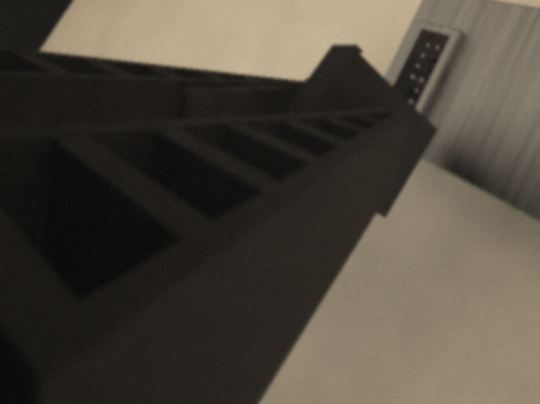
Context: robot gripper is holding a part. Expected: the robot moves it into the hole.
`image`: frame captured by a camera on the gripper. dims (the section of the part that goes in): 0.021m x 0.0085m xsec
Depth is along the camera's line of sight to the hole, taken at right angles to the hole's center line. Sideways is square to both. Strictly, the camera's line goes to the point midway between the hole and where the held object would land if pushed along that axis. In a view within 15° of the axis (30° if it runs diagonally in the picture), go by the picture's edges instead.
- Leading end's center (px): x=400, y=168
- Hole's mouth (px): x=416, y=70
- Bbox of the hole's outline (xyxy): [384, 28, 450, 116]
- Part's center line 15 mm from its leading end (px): x=353, y=128
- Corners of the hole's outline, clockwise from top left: x=421, y=28, x=450, y=35, x=411, y=116, x=384, y=103
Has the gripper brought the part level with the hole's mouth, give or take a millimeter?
No
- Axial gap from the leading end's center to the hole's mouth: 7.9 mm
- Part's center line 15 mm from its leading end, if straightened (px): x=356, y=151
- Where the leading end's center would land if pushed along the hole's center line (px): x=419, y=175
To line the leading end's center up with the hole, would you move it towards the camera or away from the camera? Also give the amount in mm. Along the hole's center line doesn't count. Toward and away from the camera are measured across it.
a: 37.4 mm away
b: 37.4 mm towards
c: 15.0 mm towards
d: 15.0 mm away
d
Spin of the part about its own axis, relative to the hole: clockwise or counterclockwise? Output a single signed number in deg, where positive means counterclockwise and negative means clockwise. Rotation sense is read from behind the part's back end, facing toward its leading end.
6
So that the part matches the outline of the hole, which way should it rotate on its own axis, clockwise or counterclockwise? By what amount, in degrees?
6° clockwise
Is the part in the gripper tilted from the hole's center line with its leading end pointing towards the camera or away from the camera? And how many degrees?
18° towards
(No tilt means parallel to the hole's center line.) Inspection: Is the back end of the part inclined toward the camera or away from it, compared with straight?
The back end is inclined 18° away from the camera.
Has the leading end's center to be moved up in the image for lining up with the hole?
Yes
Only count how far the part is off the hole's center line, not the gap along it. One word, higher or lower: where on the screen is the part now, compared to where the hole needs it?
lower
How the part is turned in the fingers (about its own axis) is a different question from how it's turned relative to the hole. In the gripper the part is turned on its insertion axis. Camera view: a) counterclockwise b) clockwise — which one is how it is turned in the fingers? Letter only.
b
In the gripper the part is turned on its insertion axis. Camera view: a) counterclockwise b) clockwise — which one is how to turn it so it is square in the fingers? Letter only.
a
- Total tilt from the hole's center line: 21°
